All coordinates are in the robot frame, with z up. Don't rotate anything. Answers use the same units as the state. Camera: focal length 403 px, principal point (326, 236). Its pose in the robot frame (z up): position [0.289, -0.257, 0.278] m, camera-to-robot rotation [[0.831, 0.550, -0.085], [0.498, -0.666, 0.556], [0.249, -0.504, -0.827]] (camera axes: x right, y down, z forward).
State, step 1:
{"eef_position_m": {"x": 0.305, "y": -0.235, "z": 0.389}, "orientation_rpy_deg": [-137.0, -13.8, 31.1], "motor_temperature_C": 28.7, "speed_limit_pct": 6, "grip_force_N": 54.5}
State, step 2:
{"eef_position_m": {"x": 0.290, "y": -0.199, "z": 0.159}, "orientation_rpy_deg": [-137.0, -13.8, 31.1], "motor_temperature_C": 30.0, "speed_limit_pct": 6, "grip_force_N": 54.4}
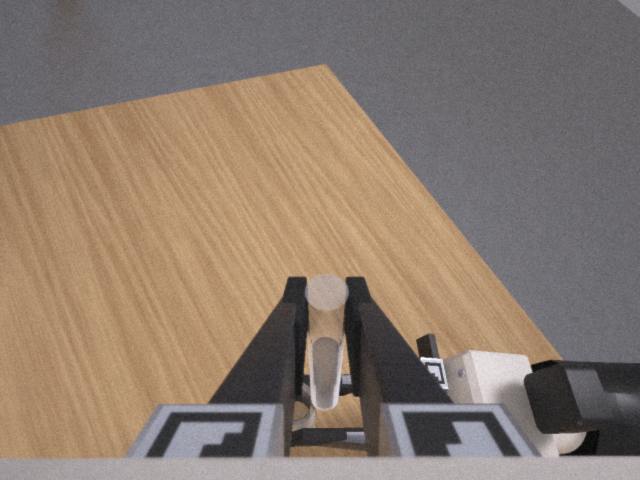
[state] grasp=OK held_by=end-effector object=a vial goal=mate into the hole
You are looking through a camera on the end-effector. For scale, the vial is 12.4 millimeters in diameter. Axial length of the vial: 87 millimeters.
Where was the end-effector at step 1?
{"x": 0.305, "y": -0.235, "z": 0.389}
